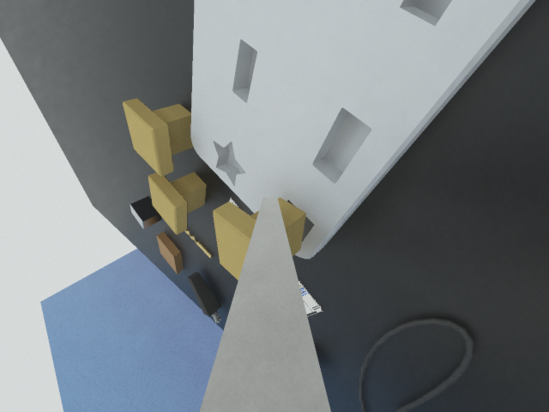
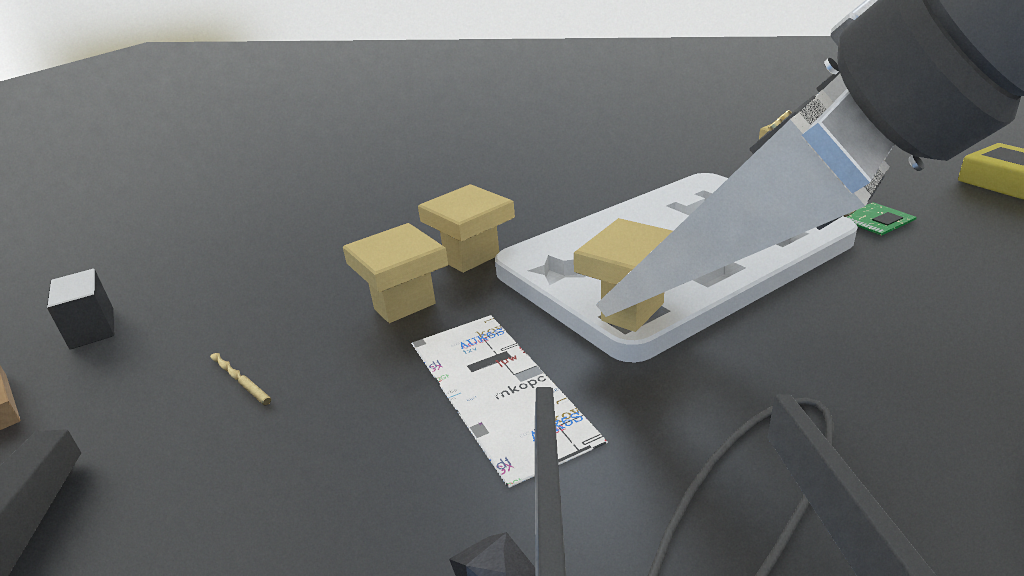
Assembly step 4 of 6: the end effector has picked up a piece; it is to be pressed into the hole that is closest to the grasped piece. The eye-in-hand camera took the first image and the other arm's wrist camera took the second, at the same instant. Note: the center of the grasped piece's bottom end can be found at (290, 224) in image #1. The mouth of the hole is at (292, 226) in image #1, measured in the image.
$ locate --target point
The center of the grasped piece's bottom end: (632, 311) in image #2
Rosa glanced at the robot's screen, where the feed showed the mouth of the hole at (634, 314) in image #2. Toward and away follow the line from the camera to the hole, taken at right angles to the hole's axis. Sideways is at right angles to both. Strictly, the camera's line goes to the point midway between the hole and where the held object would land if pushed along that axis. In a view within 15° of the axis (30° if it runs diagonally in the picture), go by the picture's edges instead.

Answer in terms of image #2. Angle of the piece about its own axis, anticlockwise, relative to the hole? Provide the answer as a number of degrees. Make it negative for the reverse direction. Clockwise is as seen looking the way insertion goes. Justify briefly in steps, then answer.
Across its leading end, its midline runs from (616, 306) to (650, 317)
Matched to the hole, that would run from (619, 304) to (646, 319)
So it's rolled about 18° anticlockwise
Answer: 18
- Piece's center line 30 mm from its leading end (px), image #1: (249, 254)
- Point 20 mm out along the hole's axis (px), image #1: (266, 246)
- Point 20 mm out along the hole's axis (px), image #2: (634, 275)
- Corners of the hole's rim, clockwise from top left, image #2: (597, 316), (642, 295), (671, 311), (625, 334)
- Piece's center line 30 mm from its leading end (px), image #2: (634, 253)
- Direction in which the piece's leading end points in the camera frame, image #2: [0.08, 0.85, 0.52]
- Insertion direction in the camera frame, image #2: [0.08, 0.85, 0.52]
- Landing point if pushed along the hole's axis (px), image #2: (632, 312)
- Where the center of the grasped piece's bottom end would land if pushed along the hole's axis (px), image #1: (290, 224)
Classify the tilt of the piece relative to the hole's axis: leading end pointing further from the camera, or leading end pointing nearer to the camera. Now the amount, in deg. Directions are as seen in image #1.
0°
